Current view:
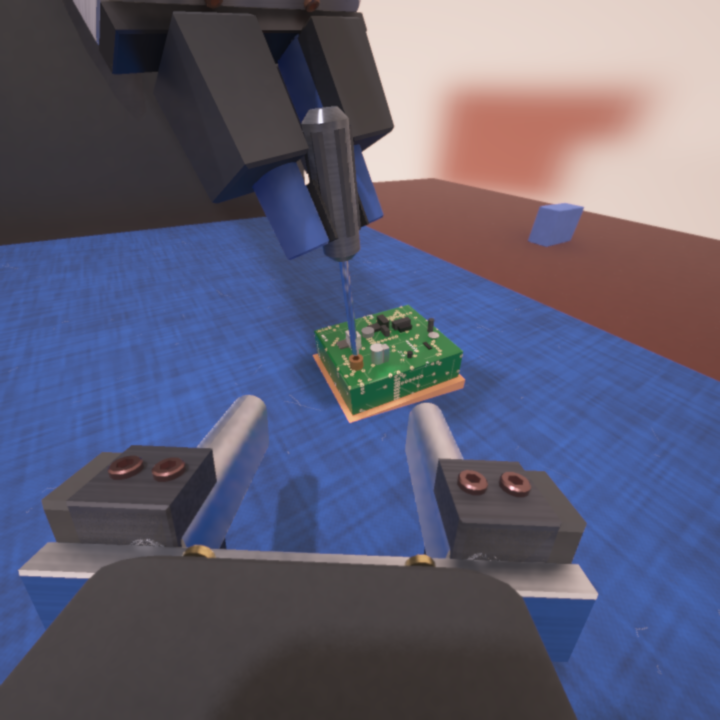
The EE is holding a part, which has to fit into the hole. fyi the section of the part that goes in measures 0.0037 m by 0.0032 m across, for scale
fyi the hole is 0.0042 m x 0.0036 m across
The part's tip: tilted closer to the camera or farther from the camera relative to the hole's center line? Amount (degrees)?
1° farther

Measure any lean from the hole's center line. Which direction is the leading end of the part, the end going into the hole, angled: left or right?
right

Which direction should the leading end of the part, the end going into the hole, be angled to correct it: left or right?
left

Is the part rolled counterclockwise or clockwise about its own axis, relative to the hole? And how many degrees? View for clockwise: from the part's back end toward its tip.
Unclear from this view: somewhere between 1° clockwise and 51° counterclockwise. I'd look again from closer, or from another side.
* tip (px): (355, 353)
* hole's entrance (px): (356, 358)
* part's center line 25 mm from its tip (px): (349, 311)
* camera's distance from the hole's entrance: 16.4 cm
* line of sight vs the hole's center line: 52°
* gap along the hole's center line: 2.9 mm
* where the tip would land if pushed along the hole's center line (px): (355, 358)
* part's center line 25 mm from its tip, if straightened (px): (352, 310)
